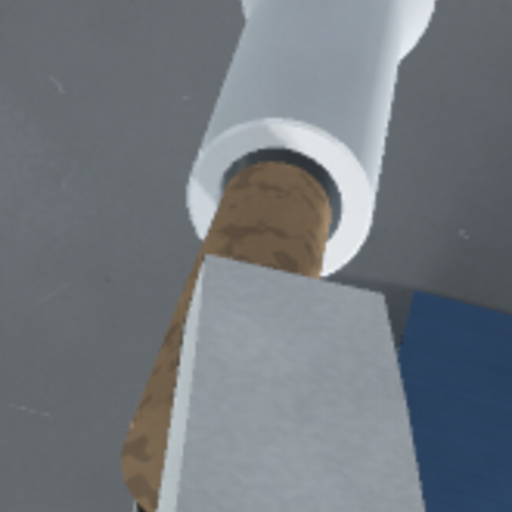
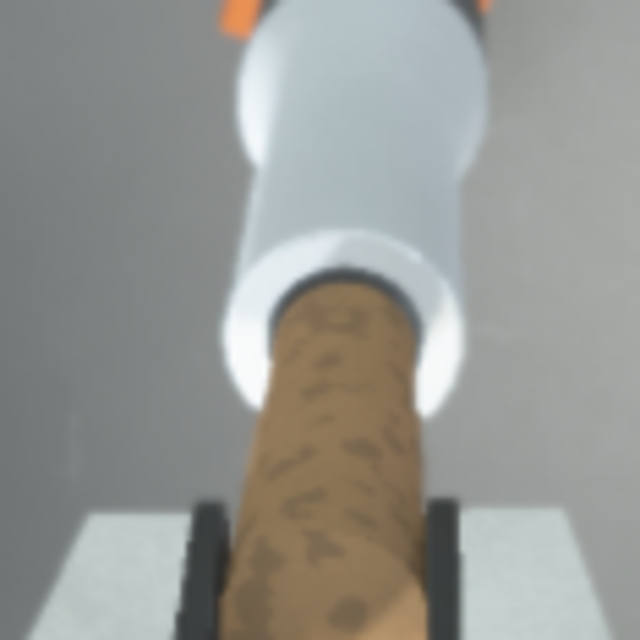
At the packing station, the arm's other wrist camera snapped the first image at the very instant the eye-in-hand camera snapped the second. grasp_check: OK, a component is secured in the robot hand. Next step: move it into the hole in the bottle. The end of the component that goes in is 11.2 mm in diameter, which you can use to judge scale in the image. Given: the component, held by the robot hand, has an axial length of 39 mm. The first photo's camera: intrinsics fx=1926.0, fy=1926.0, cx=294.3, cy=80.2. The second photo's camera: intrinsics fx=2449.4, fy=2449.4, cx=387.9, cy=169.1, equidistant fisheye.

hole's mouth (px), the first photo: (279, 204)
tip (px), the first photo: (275, 211)
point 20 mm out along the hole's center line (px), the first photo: (248, 320)
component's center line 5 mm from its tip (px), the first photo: (267, 238)
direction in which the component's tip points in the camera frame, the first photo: [0.12, -0.41, 0.90]
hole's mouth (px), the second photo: (344, 341)
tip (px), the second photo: (345, 348)
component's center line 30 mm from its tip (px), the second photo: (329, 547)
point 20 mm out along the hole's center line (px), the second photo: (335, 466)
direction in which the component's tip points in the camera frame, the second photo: [0.01, -0.33, 0.94]
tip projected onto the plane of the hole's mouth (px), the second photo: (345, 339)
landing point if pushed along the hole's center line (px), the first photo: (277, 203)
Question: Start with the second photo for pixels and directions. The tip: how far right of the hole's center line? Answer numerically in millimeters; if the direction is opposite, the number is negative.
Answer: 0
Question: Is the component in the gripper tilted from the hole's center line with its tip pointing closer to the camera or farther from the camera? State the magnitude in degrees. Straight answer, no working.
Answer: 0 degrees
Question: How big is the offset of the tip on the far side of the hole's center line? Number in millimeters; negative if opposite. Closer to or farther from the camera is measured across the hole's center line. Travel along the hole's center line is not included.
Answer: 0
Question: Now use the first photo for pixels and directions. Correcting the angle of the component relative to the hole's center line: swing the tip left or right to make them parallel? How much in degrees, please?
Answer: 0 degrees
